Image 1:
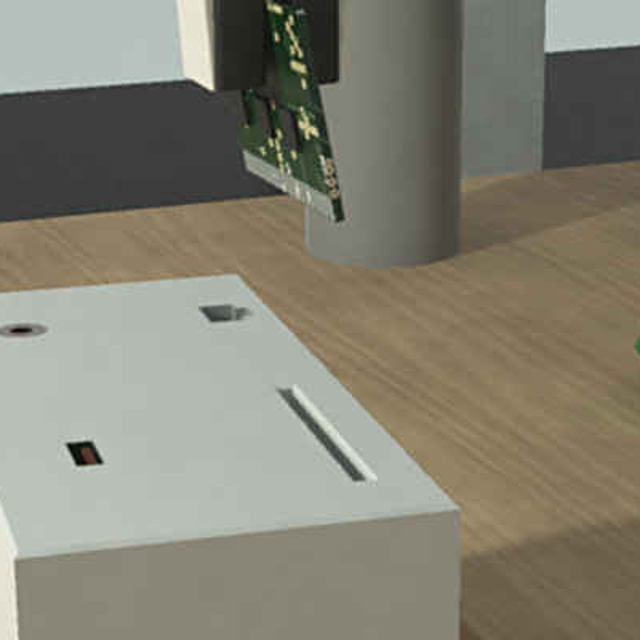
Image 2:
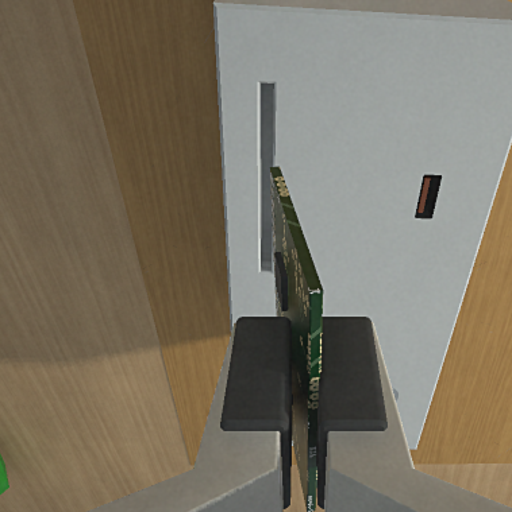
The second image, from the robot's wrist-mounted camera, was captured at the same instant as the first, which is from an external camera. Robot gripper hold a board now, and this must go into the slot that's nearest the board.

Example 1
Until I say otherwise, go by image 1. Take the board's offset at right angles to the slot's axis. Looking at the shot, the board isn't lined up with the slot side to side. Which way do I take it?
Right

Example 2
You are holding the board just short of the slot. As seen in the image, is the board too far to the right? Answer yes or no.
No

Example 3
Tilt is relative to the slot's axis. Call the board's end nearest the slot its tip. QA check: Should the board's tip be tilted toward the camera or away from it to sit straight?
The tip should be tilted 2° toward the camera.

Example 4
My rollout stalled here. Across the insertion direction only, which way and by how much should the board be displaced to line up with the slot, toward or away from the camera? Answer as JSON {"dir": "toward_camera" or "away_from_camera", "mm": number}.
{"dir": "away_from_camera", "mm": 1}

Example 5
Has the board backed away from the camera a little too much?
No

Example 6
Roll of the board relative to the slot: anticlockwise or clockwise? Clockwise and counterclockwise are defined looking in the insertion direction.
anticlockwise

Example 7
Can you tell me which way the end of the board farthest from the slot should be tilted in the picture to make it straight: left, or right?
Right

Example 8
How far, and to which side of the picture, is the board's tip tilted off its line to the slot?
11° to the right
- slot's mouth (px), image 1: [322, 429]
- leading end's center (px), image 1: [292, 193]
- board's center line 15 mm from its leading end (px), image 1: [274, 106]
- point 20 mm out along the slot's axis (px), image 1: [321, 318]
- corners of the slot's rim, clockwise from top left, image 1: [276, 386], [292, 385], [374, 478], [355, 480]
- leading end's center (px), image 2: [279, 287]
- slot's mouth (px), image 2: [266, 189]
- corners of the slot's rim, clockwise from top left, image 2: [259, 83], [273, 84], [271, 272], [260, 272]
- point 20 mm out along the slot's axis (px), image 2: [261, 228]
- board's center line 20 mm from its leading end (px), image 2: [297, 360]
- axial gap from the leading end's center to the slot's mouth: 42 mm
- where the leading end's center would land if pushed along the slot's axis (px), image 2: [285, 191]
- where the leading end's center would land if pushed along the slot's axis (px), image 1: [295, 432]
